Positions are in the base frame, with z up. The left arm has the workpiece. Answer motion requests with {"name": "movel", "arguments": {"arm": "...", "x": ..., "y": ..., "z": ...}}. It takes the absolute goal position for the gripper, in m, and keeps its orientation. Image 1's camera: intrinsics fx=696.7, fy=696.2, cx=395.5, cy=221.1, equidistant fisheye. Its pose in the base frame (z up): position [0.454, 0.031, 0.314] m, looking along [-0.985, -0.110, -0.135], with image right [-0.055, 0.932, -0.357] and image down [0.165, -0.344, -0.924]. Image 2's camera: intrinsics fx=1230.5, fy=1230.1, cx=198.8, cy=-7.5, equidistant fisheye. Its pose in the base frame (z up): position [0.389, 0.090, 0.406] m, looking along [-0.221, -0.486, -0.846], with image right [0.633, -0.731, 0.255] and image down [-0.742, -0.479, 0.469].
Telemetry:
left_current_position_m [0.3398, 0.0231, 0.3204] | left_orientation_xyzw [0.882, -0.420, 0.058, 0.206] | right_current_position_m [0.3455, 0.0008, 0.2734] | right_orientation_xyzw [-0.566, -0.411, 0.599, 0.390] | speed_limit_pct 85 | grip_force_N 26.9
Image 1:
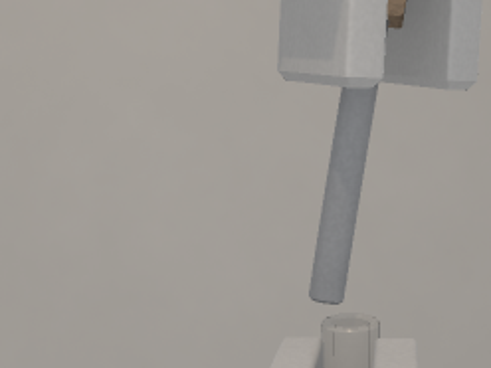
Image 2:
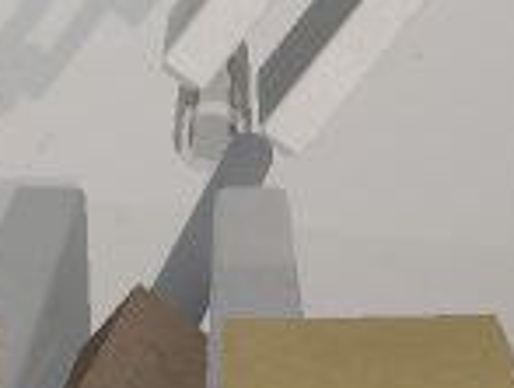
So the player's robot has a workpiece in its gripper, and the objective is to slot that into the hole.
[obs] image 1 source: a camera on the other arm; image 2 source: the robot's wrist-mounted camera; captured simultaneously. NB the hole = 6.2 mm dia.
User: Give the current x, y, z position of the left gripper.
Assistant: [0.3398, 0.0231, 0.3204]
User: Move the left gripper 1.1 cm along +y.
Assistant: {"name": "movel", "arguments": {"arm": "left", "x": 0.3398, "y": 0.0341, "z": 0.3204}}
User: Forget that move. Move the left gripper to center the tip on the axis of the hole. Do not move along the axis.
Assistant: {"name": "movel", "arguments": {"arm": "left", "x": 0.3368, "y": 0.0265, "z": 0.3191}}
